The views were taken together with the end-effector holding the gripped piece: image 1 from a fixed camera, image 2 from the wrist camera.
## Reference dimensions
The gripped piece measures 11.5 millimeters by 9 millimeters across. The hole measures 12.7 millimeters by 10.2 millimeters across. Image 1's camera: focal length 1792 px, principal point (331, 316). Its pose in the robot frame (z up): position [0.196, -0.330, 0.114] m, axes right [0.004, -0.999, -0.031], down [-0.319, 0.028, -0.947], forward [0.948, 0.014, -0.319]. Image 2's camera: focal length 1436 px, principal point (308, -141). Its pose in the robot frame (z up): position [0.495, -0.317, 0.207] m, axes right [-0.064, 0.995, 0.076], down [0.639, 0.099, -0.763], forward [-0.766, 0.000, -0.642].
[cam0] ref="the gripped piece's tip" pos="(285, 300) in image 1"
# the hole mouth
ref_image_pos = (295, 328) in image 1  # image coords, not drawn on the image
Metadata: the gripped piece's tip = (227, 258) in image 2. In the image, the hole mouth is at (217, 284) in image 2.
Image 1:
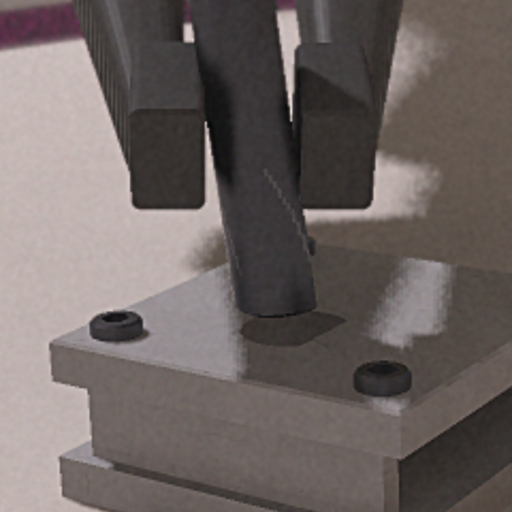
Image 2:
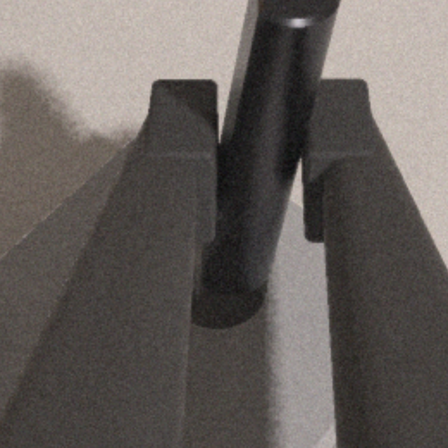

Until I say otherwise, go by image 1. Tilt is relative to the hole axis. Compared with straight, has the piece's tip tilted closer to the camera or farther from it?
Farther from the camera.
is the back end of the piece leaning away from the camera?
no
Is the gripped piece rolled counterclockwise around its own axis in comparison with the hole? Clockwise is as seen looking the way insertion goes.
Yes
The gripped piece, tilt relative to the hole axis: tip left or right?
Right
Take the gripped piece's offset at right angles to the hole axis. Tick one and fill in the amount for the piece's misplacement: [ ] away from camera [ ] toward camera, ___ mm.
Toward camera, 1.4 mm
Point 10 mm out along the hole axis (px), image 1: (292, 244)
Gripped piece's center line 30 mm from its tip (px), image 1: (248, 40)
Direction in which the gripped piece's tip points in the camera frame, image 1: [0.12, 0.93, 0.35]
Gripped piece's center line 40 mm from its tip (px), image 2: (277, 36)
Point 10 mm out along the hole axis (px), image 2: (220, 237)
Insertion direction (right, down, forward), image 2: [-0.08, 0.76, 0.64]
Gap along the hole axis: 3.8 mm
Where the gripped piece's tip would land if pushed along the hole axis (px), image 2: (226, 275)
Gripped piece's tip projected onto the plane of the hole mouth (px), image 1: (286, 332)
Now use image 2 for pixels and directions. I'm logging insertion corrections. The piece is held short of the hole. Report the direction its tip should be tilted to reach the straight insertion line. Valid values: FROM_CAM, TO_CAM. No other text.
FROM_CAM
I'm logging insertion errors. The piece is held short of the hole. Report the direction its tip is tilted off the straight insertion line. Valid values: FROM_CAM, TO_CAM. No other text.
TO_CAM
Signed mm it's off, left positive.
-1.0 mm
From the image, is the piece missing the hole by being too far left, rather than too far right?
No
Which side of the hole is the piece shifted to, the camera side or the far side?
The far side, 1.3 mm.
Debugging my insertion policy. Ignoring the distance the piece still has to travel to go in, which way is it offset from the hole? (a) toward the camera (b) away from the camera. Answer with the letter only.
b
